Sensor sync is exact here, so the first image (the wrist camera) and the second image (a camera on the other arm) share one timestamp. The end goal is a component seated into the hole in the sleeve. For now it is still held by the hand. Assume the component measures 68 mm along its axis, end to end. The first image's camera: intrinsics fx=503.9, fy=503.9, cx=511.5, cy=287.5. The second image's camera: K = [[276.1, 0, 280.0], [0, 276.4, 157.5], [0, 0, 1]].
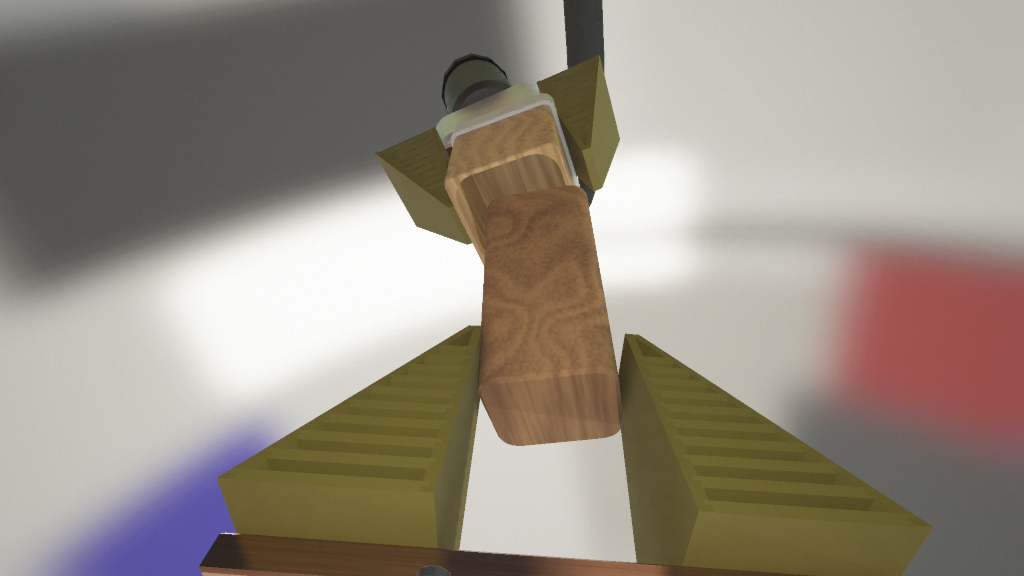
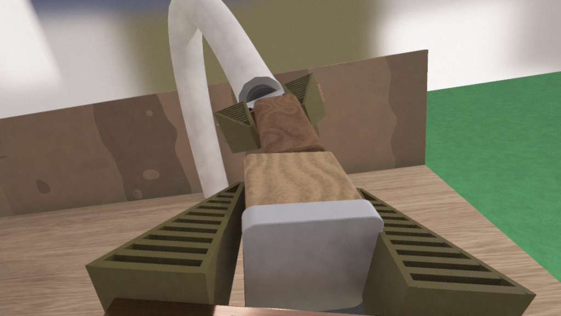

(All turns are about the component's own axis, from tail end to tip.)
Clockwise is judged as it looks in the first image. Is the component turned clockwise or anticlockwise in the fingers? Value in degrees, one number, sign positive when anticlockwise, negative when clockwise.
12
